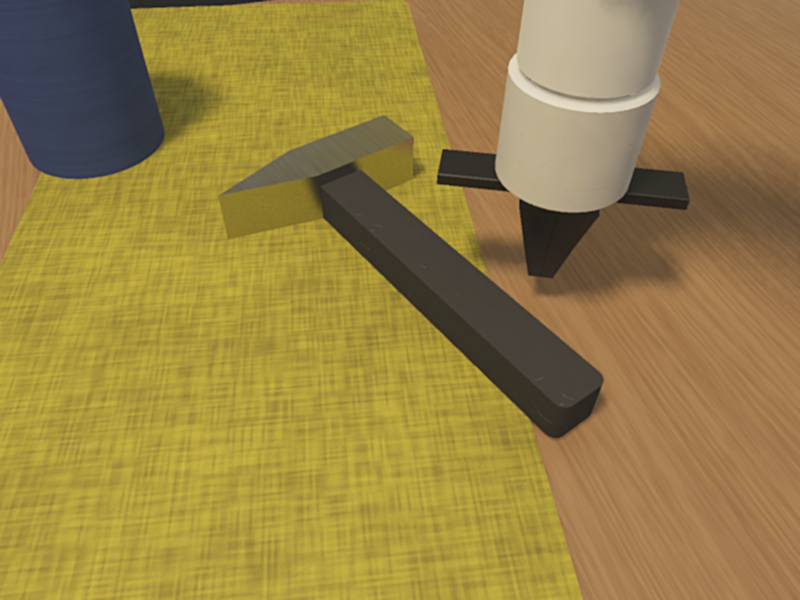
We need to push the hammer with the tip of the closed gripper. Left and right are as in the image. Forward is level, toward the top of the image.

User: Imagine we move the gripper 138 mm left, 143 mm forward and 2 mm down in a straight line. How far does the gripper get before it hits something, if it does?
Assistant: About 102 mm
